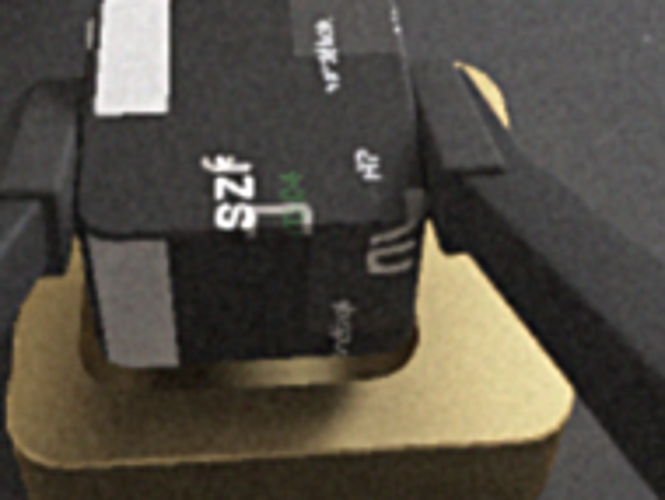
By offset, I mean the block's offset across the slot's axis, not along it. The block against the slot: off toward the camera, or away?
toward the camera
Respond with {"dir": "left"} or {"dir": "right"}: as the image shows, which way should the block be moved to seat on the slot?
{"dir": "left"}
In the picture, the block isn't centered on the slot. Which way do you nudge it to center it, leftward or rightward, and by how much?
Leftward, 0.8 mm
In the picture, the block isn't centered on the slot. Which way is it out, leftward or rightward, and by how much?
Rightward, 0.8 mm
